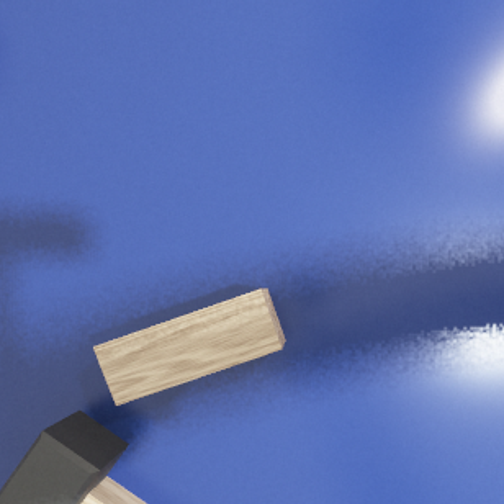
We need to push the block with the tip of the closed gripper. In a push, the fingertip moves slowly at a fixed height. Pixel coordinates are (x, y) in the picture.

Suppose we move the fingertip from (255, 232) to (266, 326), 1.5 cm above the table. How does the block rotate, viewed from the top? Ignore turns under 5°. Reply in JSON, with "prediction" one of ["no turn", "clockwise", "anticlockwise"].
{"prediction": "clockwise"}
